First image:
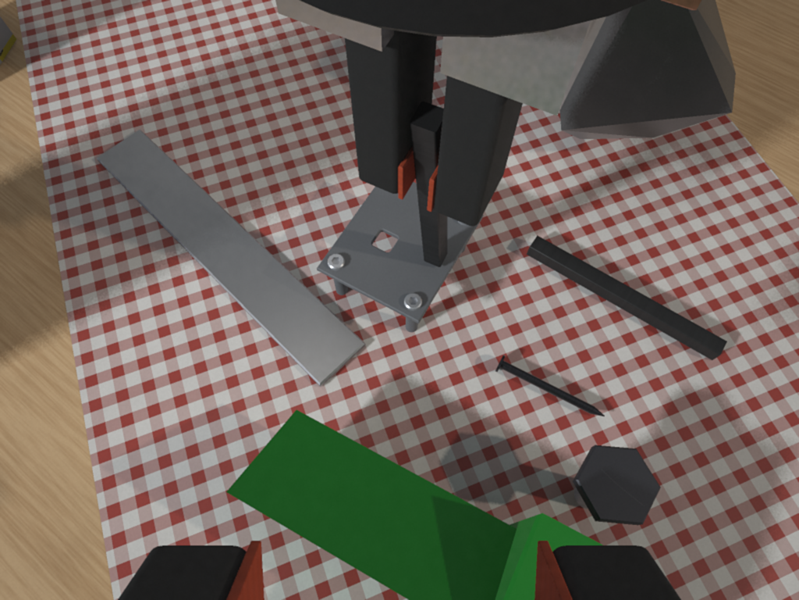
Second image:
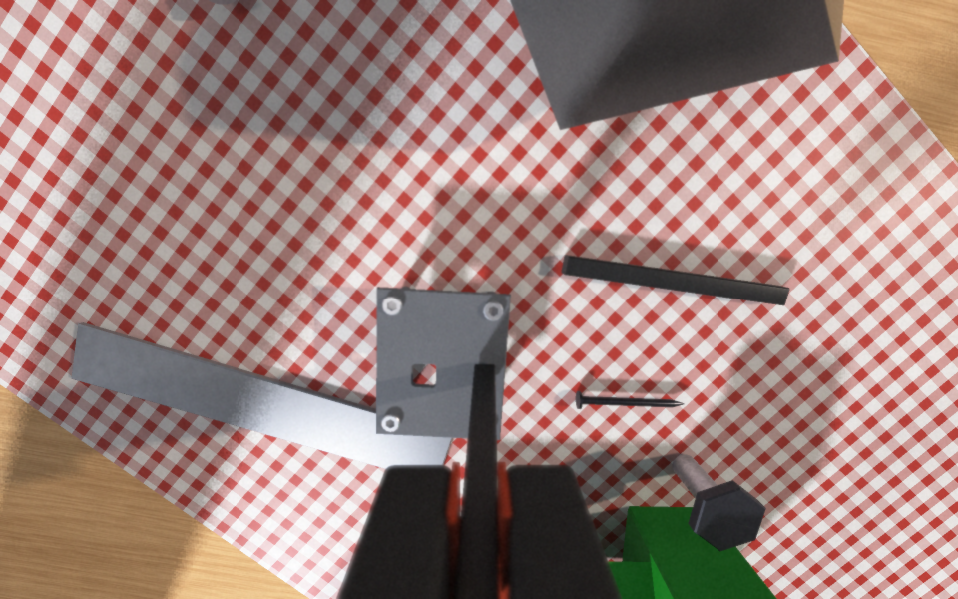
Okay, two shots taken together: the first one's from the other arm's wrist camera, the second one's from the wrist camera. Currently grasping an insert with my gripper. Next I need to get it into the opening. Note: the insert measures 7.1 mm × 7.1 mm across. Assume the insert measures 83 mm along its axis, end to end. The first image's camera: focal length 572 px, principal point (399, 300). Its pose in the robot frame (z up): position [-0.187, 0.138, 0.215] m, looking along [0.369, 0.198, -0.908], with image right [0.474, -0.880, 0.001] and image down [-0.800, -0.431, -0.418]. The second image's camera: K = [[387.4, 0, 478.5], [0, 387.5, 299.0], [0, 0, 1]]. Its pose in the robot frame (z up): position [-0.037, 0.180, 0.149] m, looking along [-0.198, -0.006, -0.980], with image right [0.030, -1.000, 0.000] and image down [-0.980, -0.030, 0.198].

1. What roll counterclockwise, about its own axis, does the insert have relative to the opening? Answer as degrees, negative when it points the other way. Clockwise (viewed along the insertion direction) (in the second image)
+3

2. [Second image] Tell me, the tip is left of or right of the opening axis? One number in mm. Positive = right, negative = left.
+20

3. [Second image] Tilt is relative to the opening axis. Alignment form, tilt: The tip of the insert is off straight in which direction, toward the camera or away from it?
The tip is off straight by 7° toward the camera.

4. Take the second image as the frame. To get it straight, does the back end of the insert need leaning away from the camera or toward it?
Toward the camera

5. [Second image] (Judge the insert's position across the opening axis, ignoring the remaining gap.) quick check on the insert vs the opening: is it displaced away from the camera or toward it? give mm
toward the camera, 5 mm

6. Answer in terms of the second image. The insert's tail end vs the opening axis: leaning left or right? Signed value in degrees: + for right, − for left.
-1

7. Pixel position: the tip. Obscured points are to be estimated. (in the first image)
(435, 256)

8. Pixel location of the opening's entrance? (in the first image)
(385, 240)

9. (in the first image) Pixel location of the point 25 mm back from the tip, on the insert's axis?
(434, 226)

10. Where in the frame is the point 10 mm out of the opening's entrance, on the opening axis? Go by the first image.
(384, 226)

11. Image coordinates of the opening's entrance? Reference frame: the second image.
(424, 375)

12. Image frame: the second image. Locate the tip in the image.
(484, 373)

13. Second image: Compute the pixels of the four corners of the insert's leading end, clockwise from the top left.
(474, 364), (495, 364), (495, 383), (474, 382)

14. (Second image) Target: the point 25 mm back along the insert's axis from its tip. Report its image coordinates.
(483, 418)

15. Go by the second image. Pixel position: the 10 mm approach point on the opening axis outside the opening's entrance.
(419, 388)

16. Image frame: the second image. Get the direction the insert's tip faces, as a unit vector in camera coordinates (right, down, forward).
[0.03, -0.31, 0.95]

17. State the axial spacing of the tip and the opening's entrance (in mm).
2

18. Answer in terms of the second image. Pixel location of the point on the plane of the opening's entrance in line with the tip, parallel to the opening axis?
(484, 371)

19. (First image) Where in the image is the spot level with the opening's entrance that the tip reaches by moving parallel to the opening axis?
(435, 258)
